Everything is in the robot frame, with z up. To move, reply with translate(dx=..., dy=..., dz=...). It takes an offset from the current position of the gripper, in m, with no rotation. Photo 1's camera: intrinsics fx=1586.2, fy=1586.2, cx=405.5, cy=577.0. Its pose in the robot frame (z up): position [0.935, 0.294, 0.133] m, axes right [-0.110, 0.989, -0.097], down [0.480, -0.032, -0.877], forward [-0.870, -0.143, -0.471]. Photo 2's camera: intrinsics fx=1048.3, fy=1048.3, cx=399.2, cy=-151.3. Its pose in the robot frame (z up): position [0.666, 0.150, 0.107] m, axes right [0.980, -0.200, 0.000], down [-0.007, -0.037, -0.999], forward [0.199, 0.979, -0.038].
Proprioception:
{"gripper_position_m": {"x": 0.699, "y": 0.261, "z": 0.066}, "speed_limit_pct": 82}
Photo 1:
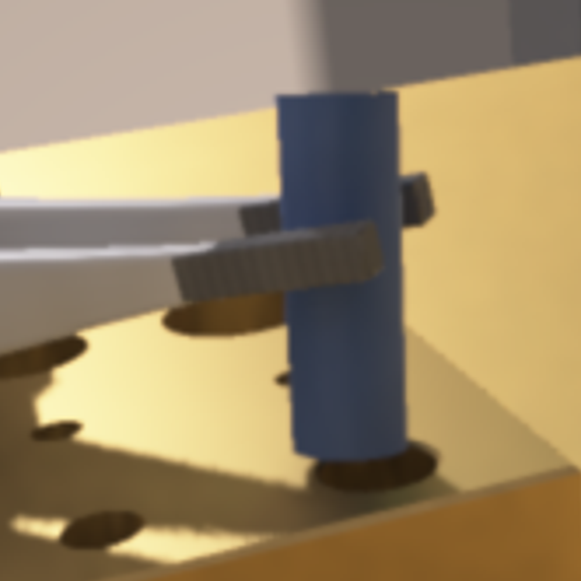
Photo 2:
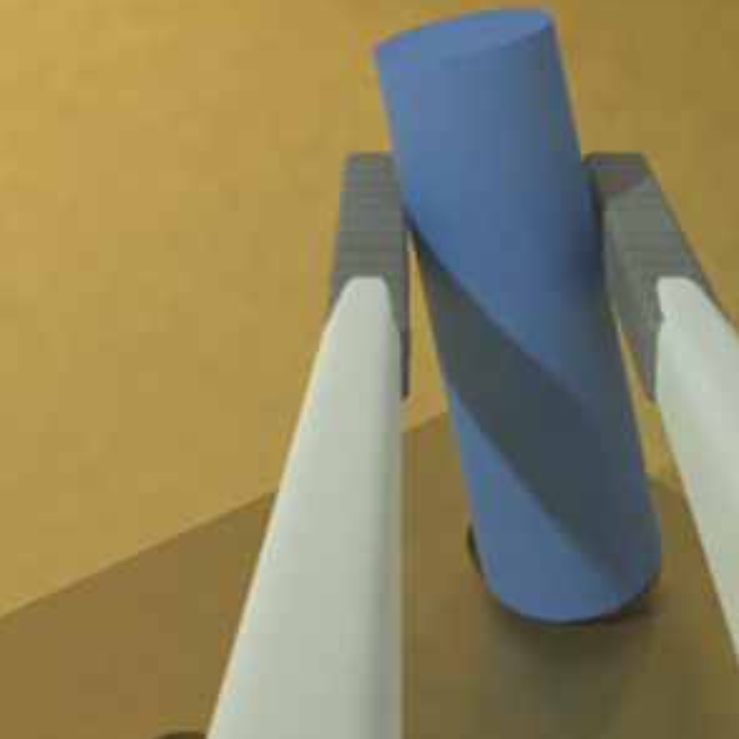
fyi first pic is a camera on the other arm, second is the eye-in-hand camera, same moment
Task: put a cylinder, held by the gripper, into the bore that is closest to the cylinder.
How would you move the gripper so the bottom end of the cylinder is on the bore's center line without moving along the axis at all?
translate(dx=0.001, dy=0.004, dz=0.000)
